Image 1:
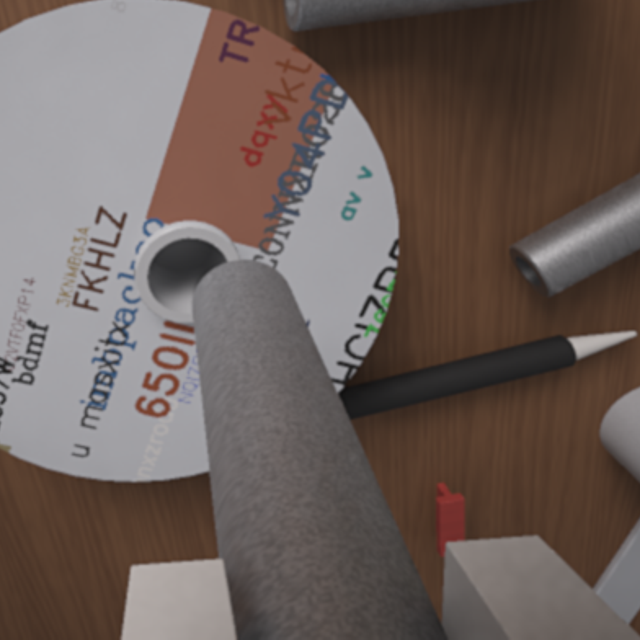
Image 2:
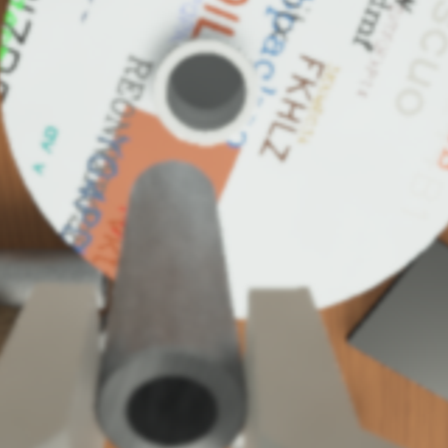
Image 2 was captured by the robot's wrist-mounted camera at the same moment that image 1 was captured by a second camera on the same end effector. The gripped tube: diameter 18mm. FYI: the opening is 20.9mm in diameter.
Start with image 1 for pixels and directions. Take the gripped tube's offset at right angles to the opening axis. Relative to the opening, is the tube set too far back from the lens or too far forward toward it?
Too far forward toward the lens, 12 mm.
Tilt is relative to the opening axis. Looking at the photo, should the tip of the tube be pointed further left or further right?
It should be pointed further left.
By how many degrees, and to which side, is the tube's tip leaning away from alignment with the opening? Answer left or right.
2 degrees, right
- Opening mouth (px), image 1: [188, 276]
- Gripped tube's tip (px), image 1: [242, 305]
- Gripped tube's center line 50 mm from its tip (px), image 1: [304, 536]
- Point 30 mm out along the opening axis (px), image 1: [202, 339]
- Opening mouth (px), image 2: [206, 92]
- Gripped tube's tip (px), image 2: [172, 202]
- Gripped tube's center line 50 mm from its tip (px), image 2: [172, 322]
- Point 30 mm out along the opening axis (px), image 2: [205, 121]
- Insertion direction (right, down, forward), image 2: [0.02, -0.12, 0.99]
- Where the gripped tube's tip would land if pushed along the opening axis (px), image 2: [180, 145]
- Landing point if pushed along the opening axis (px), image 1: [211, 222]
